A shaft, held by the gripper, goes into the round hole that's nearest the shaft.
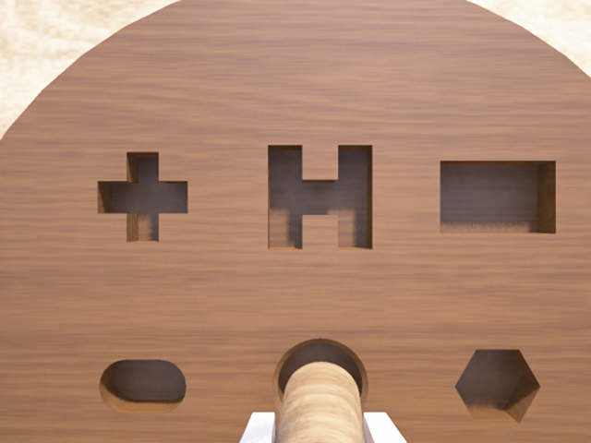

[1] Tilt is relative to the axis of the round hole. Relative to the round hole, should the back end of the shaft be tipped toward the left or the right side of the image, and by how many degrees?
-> Toward the right side, 4 degrees
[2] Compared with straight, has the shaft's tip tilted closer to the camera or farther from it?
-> Closer to the camera.
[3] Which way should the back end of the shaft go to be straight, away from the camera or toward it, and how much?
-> Toward the camera, 4 degrees.
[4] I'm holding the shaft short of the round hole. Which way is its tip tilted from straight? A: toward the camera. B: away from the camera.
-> A
